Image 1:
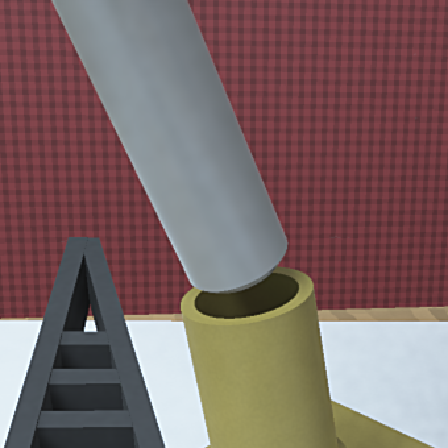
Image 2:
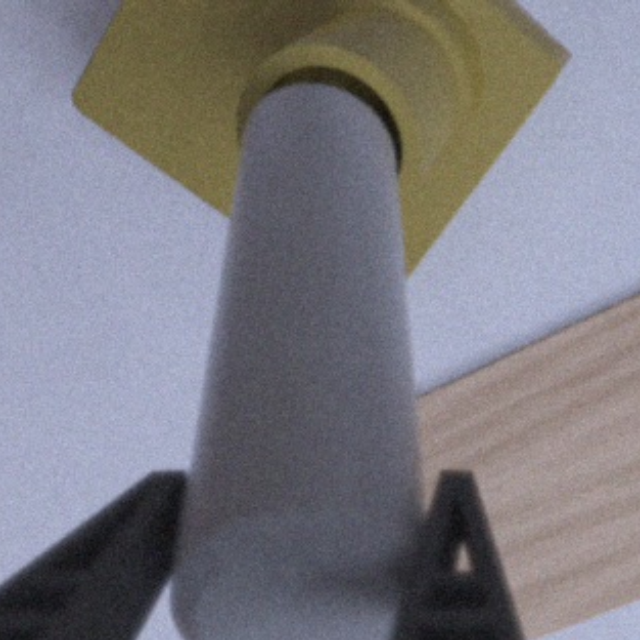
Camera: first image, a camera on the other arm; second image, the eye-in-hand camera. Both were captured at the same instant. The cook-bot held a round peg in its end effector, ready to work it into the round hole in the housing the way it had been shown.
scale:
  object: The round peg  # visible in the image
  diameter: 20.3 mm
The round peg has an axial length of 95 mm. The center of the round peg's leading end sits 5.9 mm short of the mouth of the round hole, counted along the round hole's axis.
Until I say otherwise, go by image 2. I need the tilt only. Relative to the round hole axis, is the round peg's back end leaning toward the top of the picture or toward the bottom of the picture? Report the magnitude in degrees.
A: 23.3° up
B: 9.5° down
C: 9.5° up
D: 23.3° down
B
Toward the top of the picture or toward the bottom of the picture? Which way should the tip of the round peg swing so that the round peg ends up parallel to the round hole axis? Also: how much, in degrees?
9.5° down
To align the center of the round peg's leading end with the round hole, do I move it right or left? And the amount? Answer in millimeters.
0.0 mm
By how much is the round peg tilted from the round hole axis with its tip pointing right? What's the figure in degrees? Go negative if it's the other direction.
-10.9
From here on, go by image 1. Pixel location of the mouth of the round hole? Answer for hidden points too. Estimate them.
(246, 294)
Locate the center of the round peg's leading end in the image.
(241, 267)
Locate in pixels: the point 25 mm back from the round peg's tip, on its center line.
(191, 157)
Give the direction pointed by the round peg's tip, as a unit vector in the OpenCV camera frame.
[0.32, 0.77, 0.56]
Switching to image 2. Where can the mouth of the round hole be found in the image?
(330, 142)
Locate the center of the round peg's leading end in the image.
(320, 152)
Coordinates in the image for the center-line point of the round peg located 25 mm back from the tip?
(317, 231)
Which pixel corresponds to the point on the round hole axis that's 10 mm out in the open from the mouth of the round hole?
(313, 159)
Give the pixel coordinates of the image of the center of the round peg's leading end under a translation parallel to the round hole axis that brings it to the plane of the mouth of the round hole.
(330, 142)
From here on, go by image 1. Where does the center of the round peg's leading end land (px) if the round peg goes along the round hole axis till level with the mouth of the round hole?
(246, 294)
